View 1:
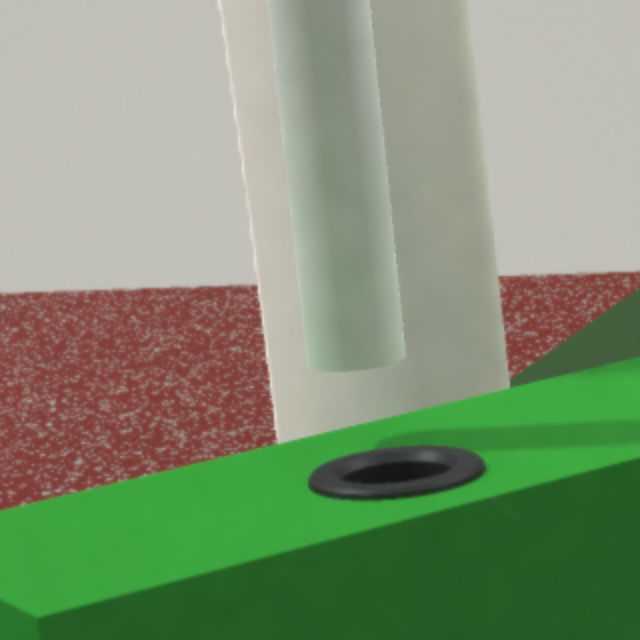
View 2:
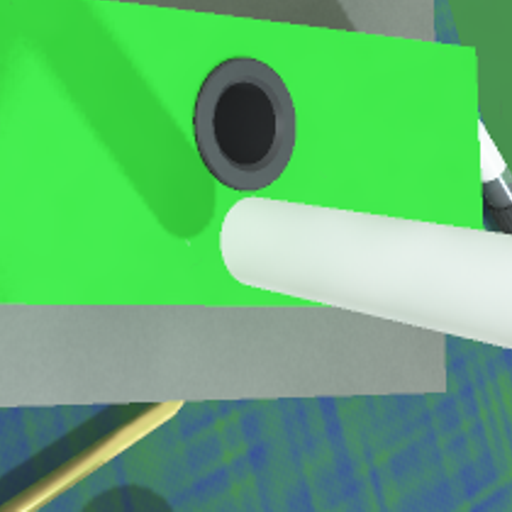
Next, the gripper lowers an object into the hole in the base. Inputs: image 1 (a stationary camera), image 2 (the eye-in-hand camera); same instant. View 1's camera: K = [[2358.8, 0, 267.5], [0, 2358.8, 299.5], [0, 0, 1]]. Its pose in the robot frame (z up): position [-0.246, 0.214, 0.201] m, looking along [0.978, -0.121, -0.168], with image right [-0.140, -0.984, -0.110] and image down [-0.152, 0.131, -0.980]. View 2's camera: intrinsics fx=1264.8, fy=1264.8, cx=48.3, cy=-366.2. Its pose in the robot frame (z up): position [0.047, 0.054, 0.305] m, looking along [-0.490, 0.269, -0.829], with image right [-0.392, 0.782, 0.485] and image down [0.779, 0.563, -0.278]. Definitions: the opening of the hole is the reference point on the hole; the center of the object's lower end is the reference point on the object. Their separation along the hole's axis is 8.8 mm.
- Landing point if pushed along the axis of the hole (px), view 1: x=364, y=435
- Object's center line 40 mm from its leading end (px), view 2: x=469, y=282
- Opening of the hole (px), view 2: x=249, y=123
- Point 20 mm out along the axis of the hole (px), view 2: x=337, y=129
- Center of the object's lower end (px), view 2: x=253, y=240
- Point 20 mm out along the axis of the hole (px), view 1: x=376, y=285
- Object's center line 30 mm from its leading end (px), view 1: x=328, y=100
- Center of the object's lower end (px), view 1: x=356, y=360
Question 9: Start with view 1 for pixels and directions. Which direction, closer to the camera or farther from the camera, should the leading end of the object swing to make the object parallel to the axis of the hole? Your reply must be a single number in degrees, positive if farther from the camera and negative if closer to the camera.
0
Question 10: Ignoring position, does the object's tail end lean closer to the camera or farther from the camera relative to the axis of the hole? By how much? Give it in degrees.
0°
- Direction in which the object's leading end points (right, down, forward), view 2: [-0.49, 0.28, 0.83]
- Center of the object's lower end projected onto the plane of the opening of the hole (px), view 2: x=215, y=233
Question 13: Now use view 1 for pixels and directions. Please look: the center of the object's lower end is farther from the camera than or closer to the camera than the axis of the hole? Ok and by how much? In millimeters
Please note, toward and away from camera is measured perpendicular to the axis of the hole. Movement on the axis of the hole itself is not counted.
Farther, 16.2 mm
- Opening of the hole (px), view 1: x=395, y=466
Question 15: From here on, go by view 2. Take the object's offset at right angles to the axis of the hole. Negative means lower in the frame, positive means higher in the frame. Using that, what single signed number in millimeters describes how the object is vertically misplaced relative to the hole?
-15.7 mm
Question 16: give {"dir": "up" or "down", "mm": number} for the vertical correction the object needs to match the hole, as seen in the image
{"dir": "up", "mm": 15.7}
